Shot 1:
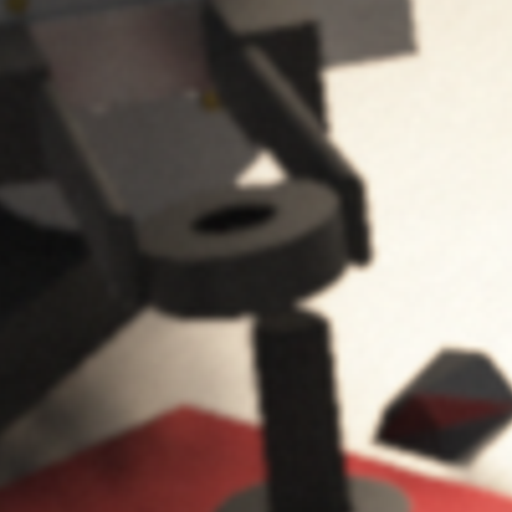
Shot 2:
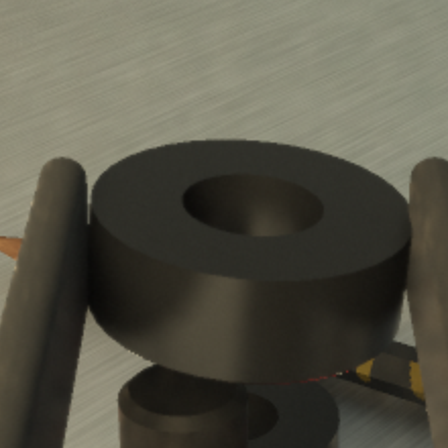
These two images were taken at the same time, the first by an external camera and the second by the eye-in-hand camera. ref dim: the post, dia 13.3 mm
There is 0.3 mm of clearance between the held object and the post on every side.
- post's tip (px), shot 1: (289, 319)
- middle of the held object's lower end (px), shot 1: (248, 283)
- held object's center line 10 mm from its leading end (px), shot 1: (235, 224)
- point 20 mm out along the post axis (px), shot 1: (276, 199)
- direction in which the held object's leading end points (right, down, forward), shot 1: [0.25, 0.93, 0.27]
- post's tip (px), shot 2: (182, 387)
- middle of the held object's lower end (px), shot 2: (244, 302)
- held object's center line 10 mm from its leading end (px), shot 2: (252, 213)
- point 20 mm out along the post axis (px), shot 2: (177, 208)
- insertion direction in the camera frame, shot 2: [0.01, 0.89, 0.45]
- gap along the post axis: 8 mm
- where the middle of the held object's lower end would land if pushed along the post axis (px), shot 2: (244, 371)
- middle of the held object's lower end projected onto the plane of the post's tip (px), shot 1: (253, 331)
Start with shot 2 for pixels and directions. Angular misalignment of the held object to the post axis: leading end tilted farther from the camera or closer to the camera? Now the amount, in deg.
0°
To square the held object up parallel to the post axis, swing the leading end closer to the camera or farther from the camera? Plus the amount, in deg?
0°
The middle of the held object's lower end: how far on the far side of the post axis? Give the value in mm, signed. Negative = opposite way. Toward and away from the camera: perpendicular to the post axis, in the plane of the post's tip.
3
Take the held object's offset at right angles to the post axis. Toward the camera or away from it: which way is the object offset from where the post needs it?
Away
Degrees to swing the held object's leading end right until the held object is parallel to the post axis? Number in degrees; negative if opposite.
5
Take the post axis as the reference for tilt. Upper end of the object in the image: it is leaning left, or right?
right
